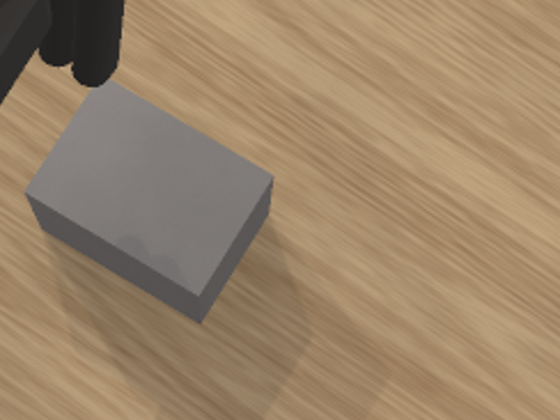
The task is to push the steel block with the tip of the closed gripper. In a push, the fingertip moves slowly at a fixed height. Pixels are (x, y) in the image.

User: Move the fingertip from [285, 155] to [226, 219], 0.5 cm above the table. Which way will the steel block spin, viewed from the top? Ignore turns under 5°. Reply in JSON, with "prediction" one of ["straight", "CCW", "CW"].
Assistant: {"prediction": "CW"}
